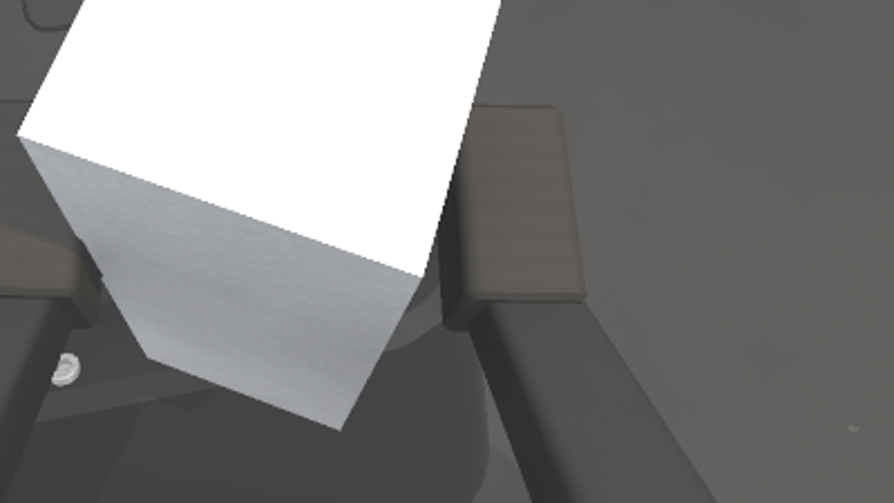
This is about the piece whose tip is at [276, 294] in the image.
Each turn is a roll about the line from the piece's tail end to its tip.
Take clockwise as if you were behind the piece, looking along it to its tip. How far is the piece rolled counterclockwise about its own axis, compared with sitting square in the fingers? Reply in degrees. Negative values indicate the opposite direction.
-19
